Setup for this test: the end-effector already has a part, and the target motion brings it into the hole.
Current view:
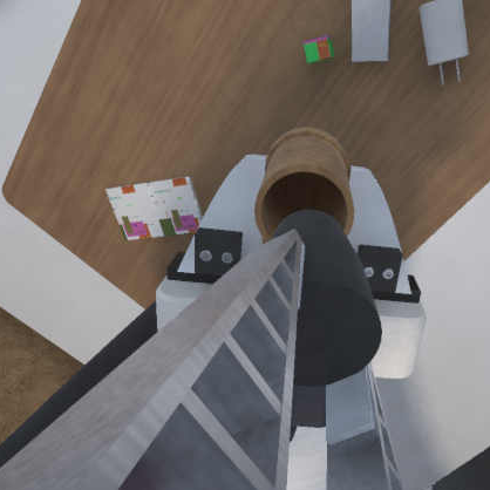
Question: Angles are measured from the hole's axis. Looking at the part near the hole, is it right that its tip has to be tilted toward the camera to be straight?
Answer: No

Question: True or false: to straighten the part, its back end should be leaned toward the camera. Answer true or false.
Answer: true

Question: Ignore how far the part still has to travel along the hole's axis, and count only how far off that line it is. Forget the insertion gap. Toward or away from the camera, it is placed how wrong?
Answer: Too far away from the camera

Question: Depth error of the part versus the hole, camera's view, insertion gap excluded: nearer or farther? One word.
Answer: farther

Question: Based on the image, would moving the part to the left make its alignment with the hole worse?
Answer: No

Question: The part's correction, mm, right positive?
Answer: -1.8 mm

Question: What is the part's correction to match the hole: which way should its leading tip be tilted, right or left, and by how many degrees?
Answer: Right, 3 degrees

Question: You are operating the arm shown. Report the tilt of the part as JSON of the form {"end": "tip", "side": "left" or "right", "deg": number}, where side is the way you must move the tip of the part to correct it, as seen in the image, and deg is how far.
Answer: {"end": "tip", "side": "right", "deg": 3}
